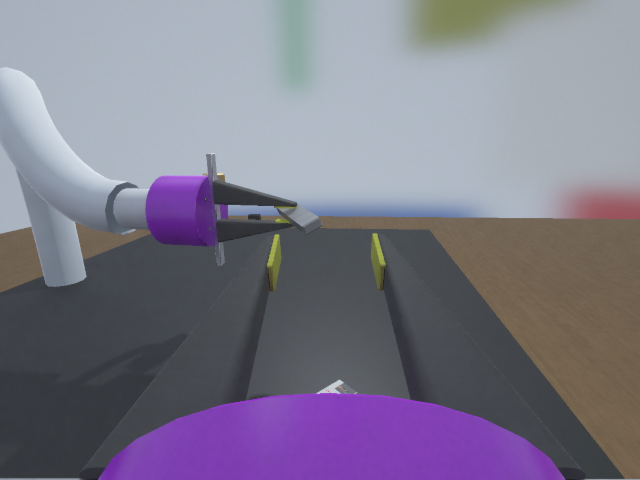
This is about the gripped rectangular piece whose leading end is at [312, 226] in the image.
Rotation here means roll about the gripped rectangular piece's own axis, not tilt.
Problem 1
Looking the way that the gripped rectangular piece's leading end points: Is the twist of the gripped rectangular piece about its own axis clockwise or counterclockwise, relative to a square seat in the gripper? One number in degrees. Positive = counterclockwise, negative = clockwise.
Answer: -24
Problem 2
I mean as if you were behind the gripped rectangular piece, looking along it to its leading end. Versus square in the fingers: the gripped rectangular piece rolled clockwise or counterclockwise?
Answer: clockwise
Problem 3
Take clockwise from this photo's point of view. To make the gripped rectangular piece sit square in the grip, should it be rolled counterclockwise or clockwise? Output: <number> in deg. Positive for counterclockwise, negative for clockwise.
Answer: -24
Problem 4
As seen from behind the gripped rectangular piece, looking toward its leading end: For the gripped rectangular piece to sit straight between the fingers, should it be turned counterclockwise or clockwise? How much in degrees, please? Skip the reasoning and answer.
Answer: counterclockwise, 24 deg
